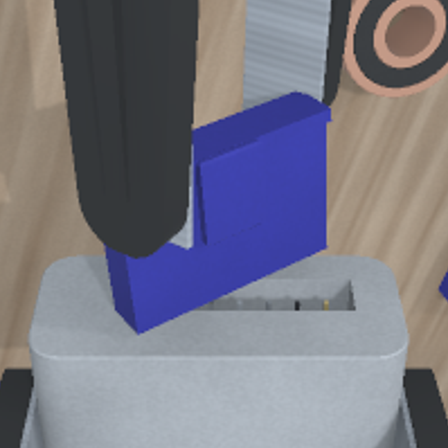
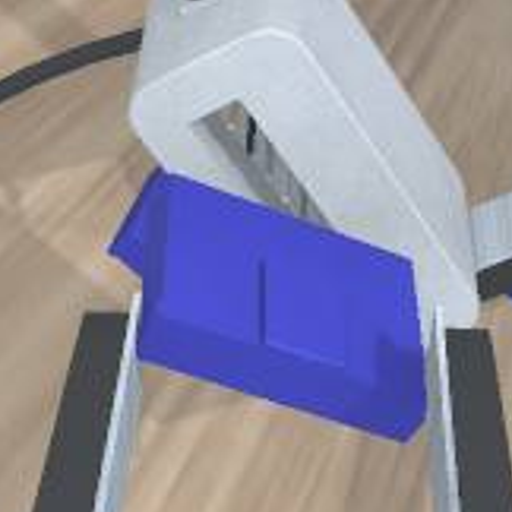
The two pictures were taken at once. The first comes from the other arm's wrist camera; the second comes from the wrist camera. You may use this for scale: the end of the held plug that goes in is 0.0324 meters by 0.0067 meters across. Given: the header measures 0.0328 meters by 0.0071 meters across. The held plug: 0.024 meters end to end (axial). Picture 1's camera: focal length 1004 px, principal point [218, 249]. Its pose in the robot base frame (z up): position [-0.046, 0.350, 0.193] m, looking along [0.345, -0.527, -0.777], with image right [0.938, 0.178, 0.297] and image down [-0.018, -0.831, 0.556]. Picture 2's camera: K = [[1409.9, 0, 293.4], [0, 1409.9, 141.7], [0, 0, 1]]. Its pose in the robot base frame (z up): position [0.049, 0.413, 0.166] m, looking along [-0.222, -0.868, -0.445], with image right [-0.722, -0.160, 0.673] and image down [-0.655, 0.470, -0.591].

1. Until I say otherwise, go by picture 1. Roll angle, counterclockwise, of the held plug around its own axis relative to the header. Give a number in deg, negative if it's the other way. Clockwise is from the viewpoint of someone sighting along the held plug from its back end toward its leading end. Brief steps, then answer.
Across its leading end, its midline runs from [126, 323] to [313, 239]
Matched to the header, that would run from [113, 286] to [335, 273]
So it's rolled about 33° counterclockwise
Answer: 33
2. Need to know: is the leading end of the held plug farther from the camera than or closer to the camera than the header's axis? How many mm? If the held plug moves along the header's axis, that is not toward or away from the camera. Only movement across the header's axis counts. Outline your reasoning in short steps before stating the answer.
Picture 1: leading end at [224, 279], header at [240, 294]
Picture 2: leading end at [282, 233], header at [285, 208]
Let g be the gap along the axis, d the offset away from picture 1's camera, and s the offset to the right in picture 1
s ≈ -2.3 mm
In picture 1 it looks 2.1 mm out along the axis: 0.78 g + 0.62 d + 0.01 s = 2.1
In picture 2 it looks -0.3 mm across the axis (right is positive): -0.86 d - 0.52 s = -0.3
Solving: g = 1.3 mm, d = 1.7 mm
Answer: 1.7 mm farther
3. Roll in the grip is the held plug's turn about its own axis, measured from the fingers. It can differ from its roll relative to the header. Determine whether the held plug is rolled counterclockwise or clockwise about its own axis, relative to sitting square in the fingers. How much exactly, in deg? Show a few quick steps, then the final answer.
Across its leading end, its midline runs from [126, 323] to [313, 239]
Square in the fingers, that would run from [160, 345] to [279, 222]
So it's rolled about 25° clockwise
Answer: 25° clockwise
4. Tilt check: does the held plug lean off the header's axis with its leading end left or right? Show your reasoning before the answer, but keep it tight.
Leading end at [224, 279]
20 mm back along its center line: [214, 162]
If it were straight, that would be at [224, 161]
The difference has a component of 10.5 px left
At about 7.47 px/mm, that's 10.5 / 7.47 = 1.4 mm
Its back end leans asin(1.4 / 20) = 4° that way, so its leading end points right
Answer: right
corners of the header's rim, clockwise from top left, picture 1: [128, 279], [350, 279], [355, 310], [124, 310]
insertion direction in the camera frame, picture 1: [0.00, 0.81, 0.59]
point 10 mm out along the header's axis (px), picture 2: [283, 262]
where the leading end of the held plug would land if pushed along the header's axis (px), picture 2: [282, 226]
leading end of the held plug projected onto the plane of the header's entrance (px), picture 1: [224, 287]
